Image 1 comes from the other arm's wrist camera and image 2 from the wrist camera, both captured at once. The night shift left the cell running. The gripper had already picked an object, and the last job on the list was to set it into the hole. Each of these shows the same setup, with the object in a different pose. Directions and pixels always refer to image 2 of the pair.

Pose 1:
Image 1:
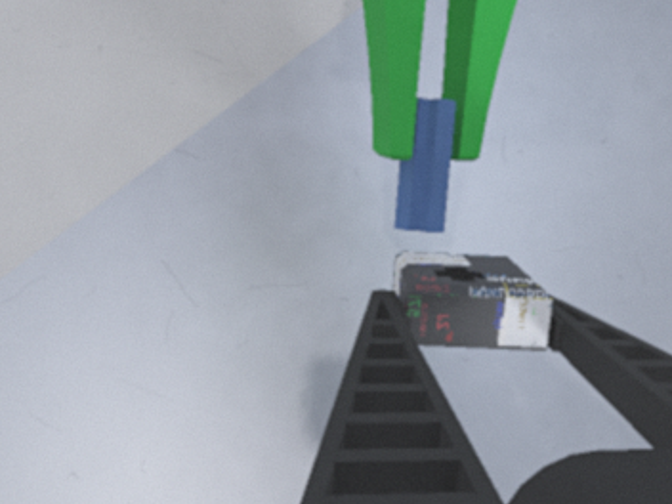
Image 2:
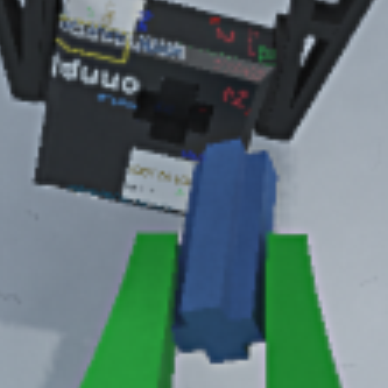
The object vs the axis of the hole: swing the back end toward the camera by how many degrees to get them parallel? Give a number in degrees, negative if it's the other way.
7
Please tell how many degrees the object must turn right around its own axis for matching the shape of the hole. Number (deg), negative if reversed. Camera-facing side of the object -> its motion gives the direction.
33
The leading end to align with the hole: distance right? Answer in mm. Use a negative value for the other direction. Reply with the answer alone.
-11.4
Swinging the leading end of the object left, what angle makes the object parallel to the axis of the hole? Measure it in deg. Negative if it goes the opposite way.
2
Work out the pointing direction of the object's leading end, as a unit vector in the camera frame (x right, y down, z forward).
[0.05, -0.70, 0.71]

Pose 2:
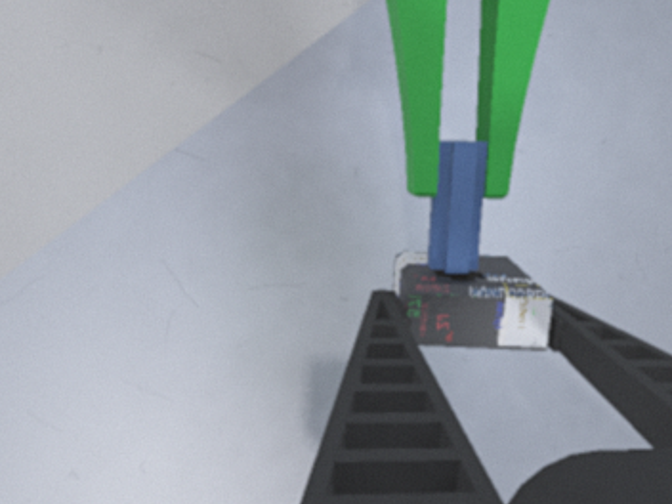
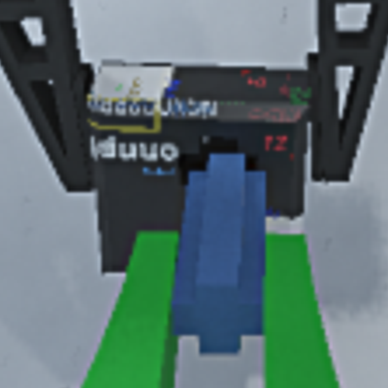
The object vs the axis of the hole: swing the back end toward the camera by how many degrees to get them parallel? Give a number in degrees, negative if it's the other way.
1
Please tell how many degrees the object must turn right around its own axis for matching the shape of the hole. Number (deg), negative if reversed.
1
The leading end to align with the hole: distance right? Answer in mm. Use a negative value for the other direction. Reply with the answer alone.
-1.9
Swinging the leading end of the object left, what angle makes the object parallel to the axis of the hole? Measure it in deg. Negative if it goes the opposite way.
-2
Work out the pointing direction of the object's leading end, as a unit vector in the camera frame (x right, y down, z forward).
[-0.01, -0.55, 0.84]

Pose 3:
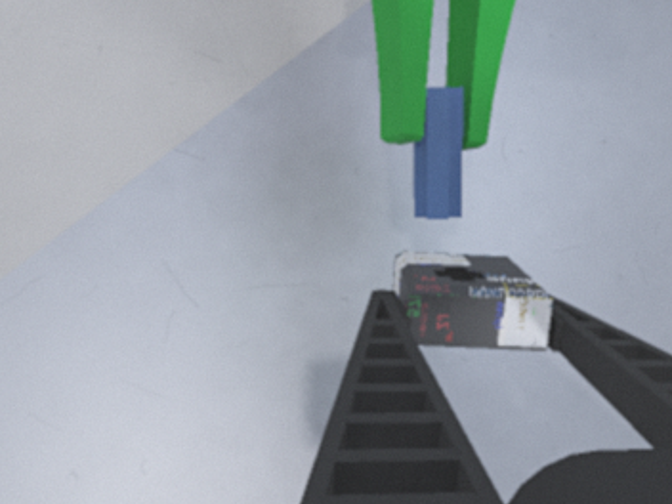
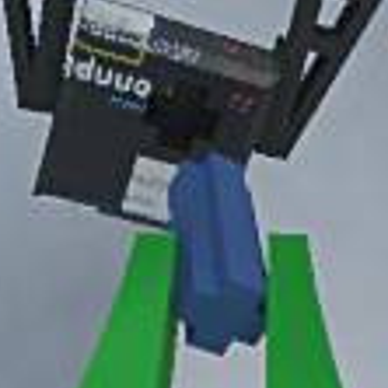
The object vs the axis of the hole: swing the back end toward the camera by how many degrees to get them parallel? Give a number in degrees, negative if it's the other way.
6
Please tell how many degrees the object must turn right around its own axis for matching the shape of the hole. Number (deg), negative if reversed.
-10
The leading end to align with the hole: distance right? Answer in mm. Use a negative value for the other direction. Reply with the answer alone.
-4.4
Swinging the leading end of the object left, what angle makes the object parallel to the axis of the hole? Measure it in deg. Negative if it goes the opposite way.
-2
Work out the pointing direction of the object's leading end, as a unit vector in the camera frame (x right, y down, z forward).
[-0.13, -0.54, 0.83]
